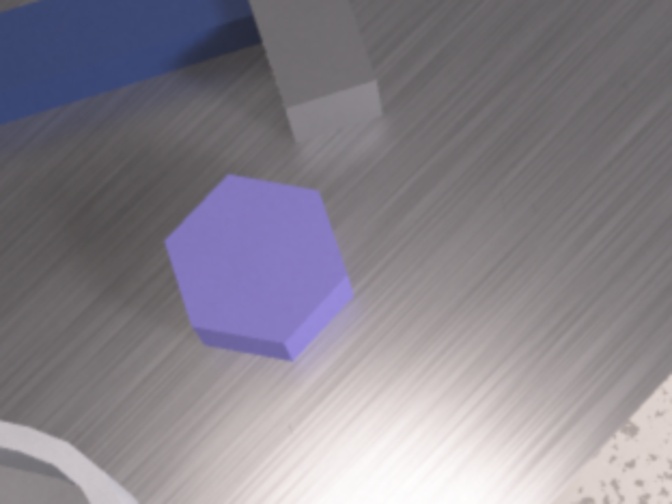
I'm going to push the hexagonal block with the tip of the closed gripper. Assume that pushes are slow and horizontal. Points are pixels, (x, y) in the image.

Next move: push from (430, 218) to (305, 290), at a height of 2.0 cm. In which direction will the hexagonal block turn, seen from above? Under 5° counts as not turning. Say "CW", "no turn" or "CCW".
CW
